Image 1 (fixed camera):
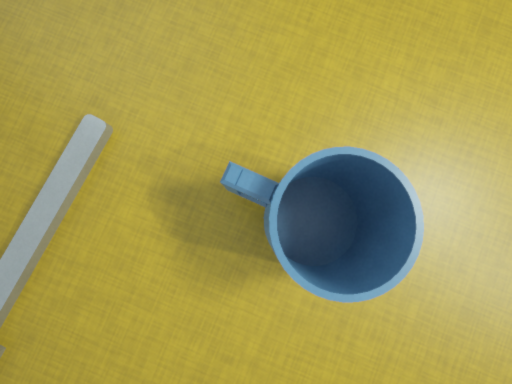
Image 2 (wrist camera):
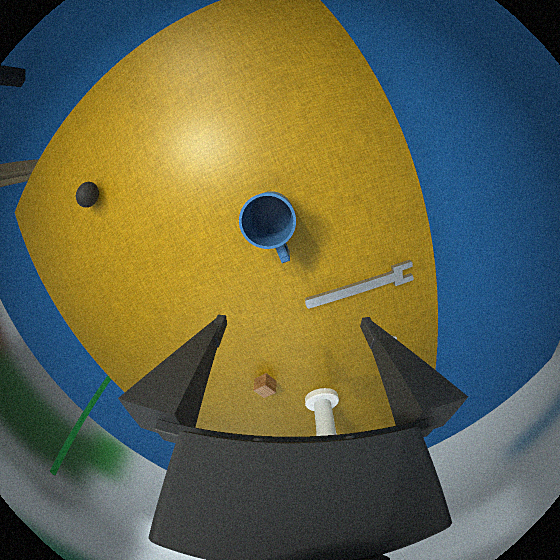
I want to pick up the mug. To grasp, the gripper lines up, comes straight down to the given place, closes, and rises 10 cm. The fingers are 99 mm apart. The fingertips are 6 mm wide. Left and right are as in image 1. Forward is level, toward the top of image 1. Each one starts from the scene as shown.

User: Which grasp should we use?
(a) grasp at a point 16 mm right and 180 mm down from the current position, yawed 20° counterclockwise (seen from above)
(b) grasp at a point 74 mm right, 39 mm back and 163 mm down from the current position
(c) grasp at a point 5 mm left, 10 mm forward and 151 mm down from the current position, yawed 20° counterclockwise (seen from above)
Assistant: (a)

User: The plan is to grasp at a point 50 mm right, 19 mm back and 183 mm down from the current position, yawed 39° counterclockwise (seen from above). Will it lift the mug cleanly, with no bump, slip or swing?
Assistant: Yes.

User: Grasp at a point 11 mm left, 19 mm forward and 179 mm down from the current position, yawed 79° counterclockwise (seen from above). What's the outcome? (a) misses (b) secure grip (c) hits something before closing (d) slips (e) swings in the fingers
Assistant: c

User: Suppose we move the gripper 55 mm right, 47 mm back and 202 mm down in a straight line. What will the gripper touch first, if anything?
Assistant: The mug

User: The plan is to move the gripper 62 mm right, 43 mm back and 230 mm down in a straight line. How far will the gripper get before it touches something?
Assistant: About 150 mm

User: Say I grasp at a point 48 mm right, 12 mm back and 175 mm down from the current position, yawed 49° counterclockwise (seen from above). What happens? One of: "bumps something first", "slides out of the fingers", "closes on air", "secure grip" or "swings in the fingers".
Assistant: secure grip

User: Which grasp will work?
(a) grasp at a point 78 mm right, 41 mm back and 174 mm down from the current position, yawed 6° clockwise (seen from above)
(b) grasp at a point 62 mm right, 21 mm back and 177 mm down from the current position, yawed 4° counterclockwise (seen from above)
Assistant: (b)

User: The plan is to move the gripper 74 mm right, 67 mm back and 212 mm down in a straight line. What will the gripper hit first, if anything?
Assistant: The mug

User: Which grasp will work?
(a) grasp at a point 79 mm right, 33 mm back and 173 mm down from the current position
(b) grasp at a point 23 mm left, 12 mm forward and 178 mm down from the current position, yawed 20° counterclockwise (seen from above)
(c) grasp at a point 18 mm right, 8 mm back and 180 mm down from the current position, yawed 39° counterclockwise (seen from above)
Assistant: (c)

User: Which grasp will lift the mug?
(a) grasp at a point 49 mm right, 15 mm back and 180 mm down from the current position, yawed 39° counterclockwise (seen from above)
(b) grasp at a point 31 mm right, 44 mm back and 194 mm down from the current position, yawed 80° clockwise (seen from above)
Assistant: (a)
